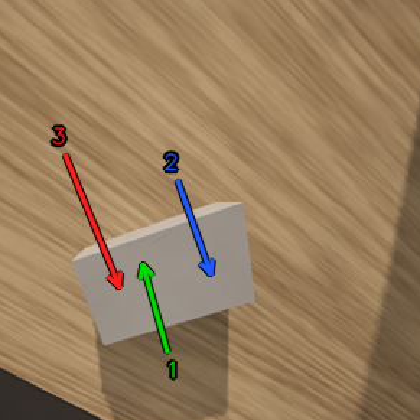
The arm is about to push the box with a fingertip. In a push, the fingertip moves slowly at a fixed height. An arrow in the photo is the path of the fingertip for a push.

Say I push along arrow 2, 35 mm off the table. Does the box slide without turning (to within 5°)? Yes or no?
No
